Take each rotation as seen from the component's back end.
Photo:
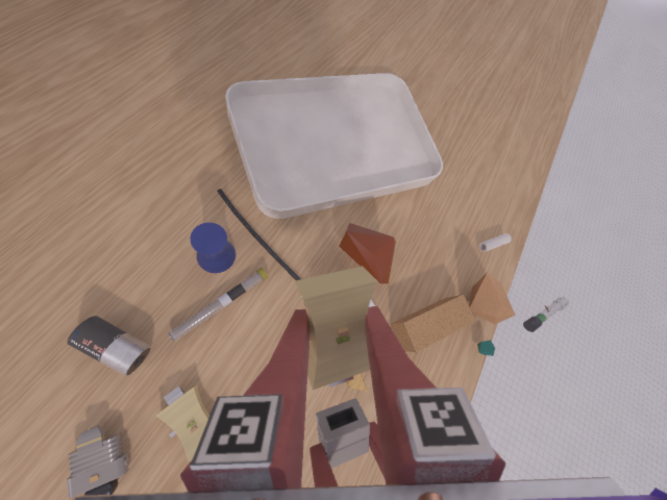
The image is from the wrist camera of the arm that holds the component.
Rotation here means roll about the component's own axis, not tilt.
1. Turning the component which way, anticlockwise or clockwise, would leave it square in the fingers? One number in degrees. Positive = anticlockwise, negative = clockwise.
-20

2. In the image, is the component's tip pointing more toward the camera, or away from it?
away
